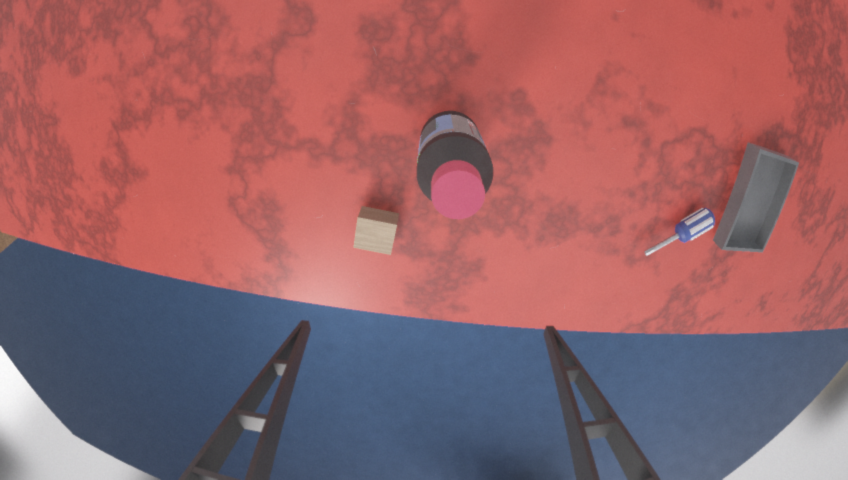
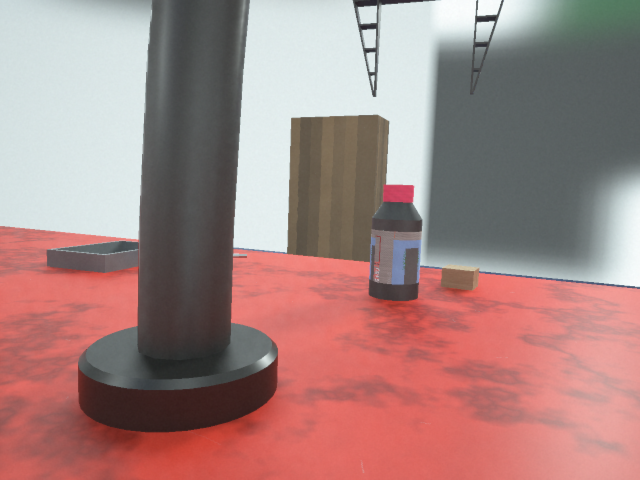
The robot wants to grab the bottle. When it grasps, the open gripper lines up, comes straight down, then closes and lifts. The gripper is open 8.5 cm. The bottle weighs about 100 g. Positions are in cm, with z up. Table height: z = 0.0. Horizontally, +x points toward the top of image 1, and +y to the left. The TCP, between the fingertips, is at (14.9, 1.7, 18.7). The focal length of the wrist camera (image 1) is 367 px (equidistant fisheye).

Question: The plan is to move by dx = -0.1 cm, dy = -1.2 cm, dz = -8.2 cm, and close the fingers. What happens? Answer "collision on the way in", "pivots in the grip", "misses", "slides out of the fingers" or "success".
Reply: misses

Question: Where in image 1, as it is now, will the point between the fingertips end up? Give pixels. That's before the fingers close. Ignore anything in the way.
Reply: (452, 220)
